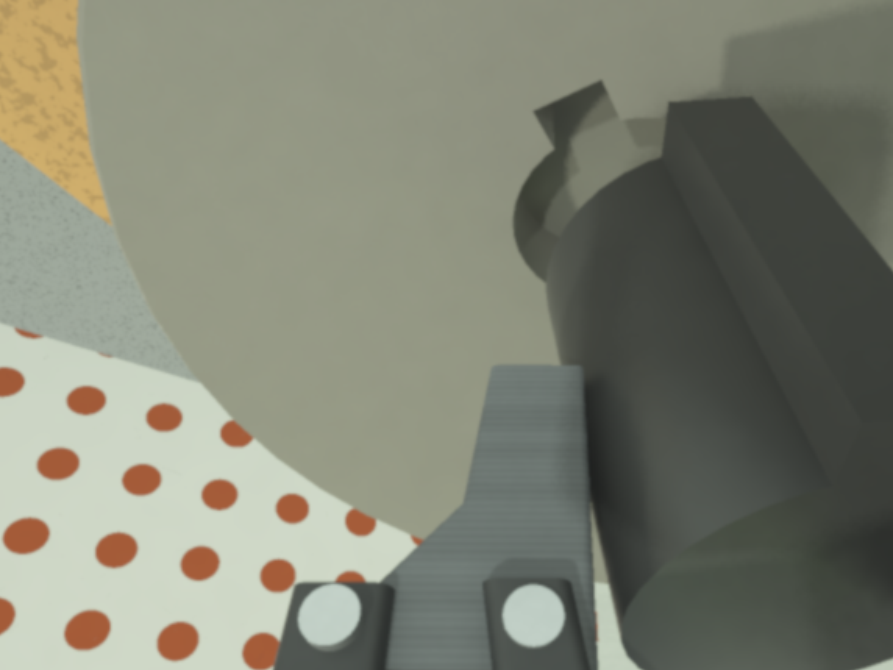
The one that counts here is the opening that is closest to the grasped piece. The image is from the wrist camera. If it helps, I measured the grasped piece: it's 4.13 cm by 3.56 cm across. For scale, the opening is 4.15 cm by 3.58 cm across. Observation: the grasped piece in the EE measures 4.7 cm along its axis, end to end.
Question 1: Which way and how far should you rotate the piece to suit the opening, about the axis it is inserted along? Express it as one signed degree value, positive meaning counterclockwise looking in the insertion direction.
+27°
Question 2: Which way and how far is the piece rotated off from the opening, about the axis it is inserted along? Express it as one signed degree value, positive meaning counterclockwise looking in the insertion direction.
-27°
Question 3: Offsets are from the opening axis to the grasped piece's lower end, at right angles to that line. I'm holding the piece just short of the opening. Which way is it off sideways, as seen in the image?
Right.
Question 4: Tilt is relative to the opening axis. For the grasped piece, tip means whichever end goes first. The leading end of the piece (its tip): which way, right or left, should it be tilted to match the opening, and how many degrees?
Right, 9°
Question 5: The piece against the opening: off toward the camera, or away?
toward the camera
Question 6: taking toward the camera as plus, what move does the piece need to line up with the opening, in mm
-3.3 mm
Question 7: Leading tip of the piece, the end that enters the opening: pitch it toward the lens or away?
Toward the lens
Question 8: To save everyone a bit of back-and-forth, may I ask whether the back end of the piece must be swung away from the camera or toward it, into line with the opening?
Away
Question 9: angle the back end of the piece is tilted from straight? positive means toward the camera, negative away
+7°
